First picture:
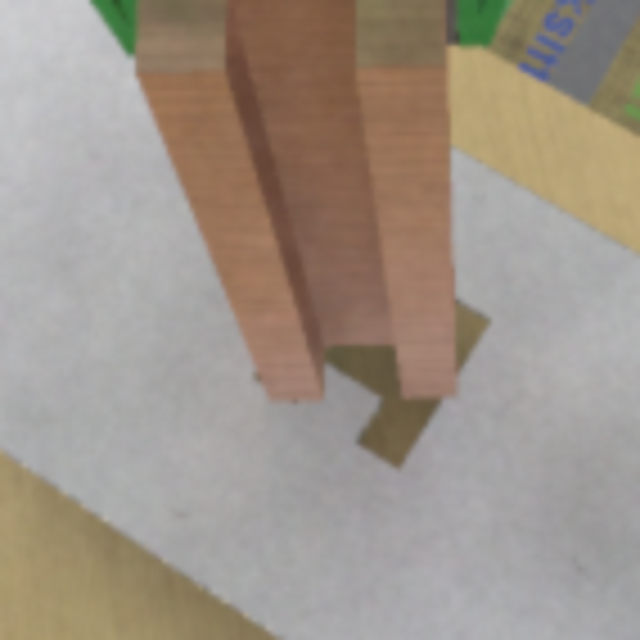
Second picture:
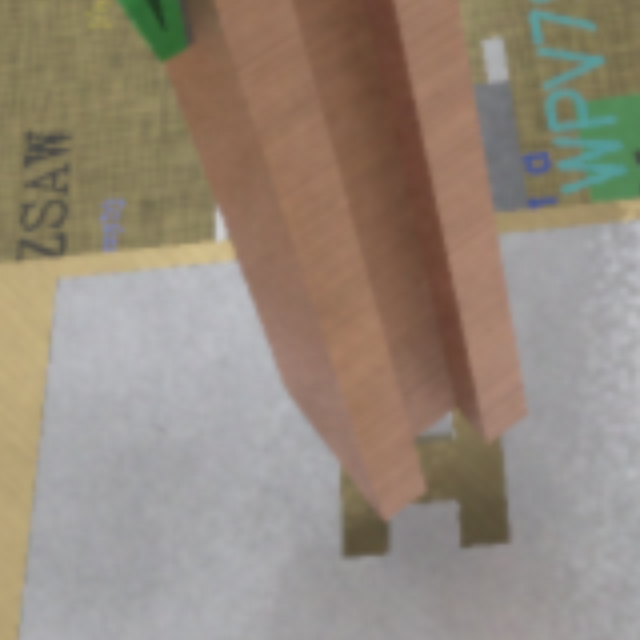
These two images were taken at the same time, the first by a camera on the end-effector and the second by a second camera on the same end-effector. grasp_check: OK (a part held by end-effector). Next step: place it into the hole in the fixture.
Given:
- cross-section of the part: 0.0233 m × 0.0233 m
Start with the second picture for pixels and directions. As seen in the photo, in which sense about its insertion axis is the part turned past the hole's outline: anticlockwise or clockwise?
anticlockwise
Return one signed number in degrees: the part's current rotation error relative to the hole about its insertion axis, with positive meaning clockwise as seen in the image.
-33
